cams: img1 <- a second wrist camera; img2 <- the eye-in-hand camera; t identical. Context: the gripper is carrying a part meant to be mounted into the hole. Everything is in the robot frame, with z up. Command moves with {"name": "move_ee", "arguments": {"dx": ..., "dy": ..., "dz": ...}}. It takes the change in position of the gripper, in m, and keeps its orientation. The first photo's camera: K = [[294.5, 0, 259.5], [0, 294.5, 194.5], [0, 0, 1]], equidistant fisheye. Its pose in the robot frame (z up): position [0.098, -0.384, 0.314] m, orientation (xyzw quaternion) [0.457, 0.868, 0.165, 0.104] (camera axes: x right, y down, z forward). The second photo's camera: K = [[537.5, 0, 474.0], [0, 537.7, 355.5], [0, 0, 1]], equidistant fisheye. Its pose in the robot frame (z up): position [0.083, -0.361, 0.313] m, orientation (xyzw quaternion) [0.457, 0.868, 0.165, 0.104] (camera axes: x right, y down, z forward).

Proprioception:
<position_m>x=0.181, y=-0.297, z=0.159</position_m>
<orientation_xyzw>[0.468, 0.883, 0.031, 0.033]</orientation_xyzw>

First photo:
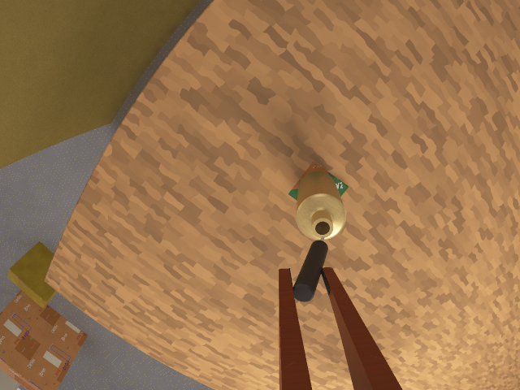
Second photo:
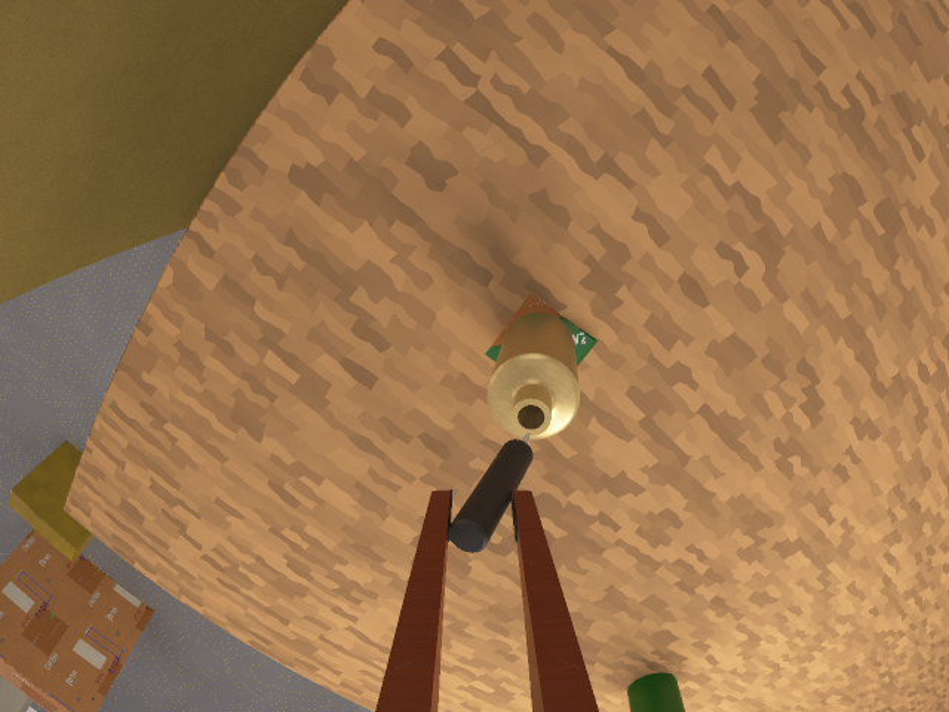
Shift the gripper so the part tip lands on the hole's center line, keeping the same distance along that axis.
{"name": "move_ee", "arguments": {"dx": -0.001, "dy": -0.001, "dz": 0.000}}
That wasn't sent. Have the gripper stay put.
{"name": "move_ee", "arguments": {"dx": 0.000, "dy": 0.000, "dz": 0.000}}
